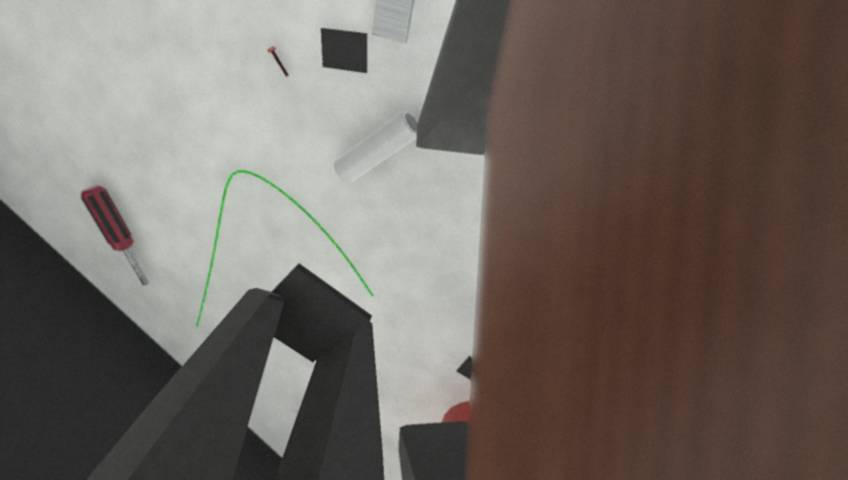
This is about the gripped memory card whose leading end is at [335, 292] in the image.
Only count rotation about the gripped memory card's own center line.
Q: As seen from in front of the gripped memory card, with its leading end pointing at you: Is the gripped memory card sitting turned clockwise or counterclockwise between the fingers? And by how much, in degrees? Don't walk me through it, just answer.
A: 24° clockwise
